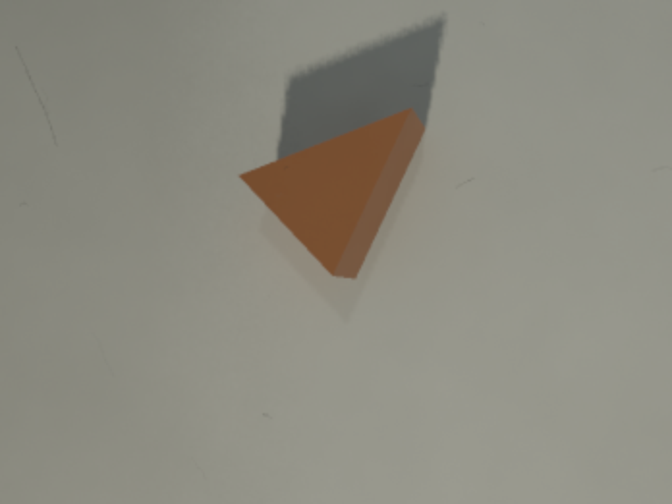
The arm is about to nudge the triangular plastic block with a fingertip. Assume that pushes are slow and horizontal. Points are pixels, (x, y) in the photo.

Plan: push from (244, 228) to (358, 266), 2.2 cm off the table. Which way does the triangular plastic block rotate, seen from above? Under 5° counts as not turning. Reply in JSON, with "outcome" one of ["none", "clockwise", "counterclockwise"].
{"outcome": "counterclockwise"}
